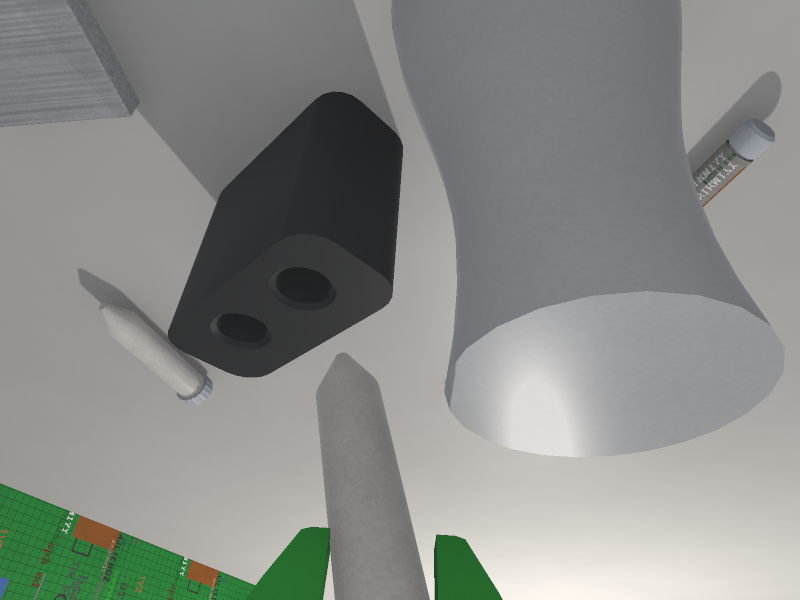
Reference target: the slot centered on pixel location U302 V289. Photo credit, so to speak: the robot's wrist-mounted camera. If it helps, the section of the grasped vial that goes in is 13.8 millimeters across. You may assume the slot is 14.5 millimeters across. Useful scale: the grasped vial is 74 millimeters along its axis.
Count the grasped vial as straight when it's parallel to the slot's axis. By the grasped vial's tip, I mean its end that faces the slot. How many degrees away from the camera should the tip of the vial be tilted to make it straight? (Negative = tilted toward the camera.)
-21°

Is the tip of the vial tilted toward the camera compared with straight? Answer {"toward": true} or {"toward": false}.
{"toward": false}

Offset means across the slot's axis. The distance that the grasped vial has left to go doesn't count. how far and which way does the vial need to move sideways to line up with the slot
12.2 mm left

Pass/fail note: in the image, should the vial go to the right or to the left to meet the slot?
To the left

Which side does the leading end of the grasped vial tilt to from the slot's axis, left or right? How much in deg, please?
Left, 9°

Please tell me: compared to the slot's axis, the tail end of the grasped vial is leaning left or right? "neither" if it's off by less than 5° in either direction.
Right
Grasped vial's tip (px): (342, 358)
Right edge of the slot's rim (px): (331, 294)
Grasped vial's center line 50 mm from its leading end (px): (374, 553)
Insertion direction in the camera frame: [0.05, -0.78, 0.63]
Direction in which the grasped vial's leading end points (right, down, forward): [-0.19, -0.53, 0.82]
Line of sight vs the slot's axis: 52°
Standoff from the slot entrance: 19.4 mm
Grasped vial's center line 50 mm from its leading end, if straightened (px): (310, 597)
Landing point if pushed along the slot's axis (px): (351, 294)
